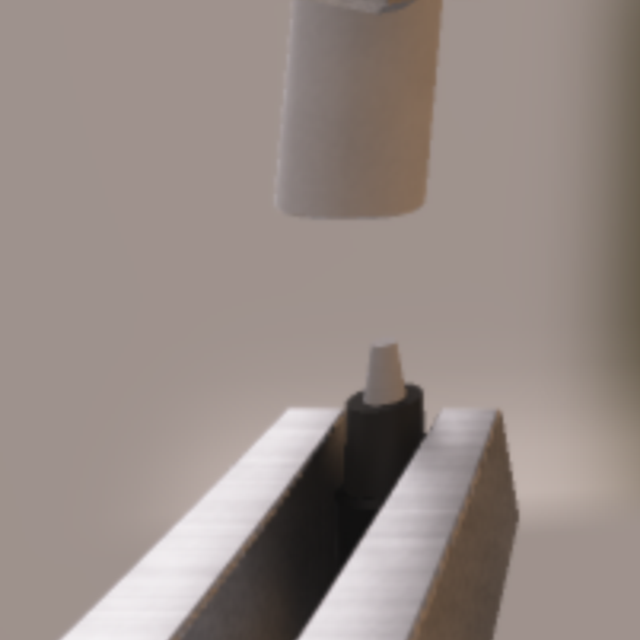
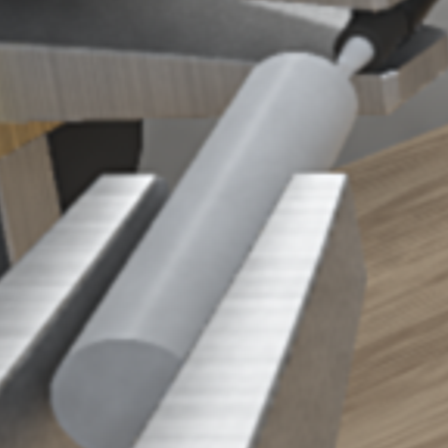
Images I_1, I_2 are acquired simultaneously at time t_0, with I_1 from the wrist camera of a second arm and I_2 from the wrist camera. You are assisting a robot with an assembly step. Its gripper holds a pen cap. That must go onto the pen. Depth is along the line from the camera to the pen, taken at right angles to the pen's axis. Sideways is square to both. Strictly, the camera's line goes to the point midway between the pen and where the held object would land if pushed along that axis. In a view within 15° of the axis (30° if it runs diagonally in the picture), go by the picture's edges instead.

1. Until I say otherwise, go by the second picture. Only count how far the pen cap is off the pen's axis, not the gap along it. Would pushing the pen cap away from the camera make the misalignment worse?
No

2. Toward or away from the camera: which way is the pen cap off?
Toward the camera

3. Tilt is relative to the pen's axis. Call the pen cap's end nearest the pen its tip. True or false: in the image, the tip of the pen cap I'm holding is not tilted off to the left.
False

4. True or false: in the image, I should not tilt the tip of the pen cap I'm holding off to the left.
True

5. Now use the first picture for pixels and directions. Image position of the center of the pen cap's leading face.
(350, 206)

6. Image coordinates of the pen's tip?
(383, 342)

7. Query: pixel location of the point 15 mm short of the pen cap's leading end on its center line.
(366, 33)

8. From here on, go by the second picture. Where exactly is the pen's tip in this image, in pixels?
(342, 70)

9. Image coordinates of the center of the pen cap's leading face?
(301, 100)

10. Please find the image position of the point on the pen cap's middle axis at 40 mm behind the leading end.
(136, 389)

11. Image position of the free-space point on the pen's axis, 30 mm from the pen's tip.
(219, 227)

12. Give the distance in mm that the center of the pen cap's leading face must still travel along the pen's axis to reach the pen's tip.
12 mm

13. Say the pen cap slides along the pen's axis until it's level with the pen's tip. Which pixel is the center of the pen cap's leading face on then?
(343, 48)

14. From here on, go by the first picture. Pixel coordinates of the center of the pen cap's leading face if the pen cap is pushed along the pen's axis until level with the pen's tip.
(353, 340)

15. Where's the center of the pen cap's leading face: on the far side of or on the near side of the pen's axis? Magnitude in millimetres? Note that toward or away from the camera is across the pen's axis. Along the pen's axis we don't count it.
Far side, 2 mm

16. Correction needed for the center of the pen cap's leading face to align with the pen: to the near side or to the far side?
Near side
